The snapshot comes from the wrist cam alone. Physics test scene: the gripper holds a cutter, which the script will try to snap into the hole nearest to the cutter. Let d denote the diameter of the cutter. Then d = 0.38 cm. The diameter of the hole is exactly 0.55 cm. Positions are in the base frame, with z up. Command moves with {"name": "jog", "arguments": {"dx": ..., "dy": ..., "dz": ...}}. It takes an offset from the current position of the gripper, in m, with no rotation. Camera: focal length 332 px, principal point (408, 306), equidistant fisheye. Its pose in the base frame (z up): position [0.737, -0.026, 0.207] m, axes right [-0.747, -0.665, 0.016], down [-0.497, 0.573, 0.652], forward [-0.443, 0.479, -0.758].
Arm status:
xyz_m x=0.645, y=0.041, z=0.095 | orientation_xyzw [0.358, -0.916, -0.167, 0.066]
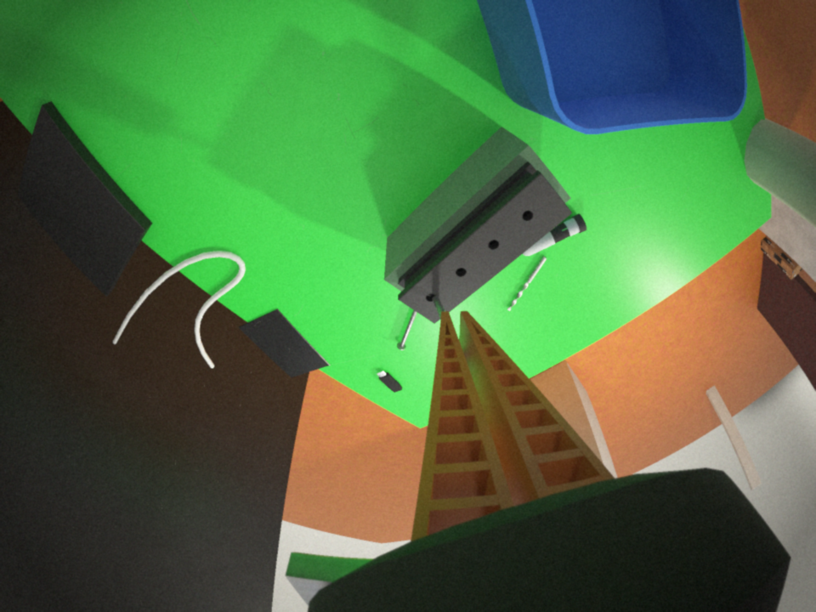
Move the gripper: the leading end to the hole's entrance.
{"name": "jog", "arguments": {"dx": 0.002, "dy": 0.002, "dz": 0.000}}
